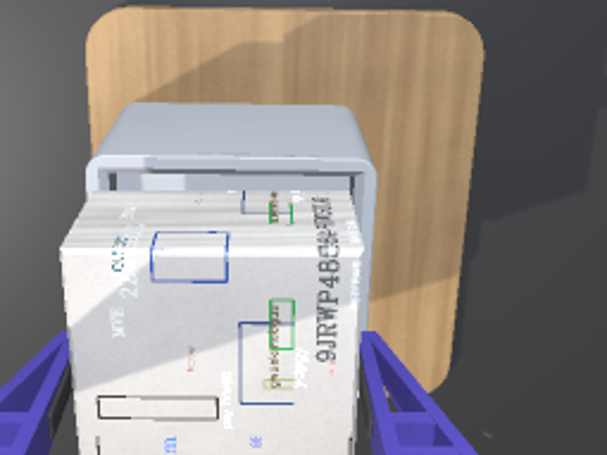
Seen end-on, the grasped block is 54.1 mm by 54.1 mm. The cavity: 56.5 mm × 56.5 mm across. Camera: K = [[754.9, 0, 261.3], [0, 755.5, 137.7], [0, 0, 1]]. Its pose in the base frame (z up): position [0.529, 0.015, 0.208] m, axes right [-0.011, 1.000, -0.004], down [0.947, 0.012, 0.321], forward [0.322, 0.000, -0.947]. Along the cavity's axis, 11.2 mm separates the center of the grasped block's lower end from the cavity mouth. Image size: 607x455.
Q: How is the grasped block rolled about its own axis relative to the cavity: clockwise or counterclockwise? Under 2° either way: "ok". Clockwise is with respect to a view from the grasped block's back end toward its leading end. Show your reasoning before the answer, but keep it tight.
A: Across its leading end, its midline runs from x=106, y=300 to x=340, y=301
Matched to the cavity, that would run from x=106, y=299 to x=340, y=303
So it's rolled about 1° counterclockwise
So: ok

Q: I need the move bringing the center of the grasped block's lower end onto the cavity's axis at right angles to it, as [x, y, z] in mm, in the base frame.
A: [3.1, 1.3, 0.0]

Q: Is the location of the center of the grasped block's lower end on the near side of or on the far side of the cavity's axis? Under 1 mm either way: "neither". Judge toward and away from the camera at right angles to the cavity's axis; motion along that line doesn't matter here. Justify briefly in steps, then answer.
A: Leading end at x=223, y=301, cavity at x=231, y=287
Gap along the axis ≈ 11.2 mm
Pushed straight in, it lands at x=225, y=276
Its miss has a component of 11.0 px to the near side
Scale that way ≈ 3.72 px/mm
Offset = 11.0 / 3.72 = 3.0 mm
So: near side

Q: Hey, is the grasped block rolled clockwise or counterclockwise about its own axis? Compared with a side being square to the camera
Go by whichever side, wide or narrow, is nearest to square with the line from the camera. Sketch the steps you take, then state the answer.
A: Across its leading end, its midline runs from x=106, y=300 to x=340, y=301
Square to the camera, that would run from x=106, y=289 to x=339, y=313
So it's rolled about 6° counterclockwise
So: counterclockwise

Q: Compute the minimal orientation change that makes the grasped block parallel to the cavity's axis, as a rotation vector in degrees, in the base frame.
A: [0, 0, 0]
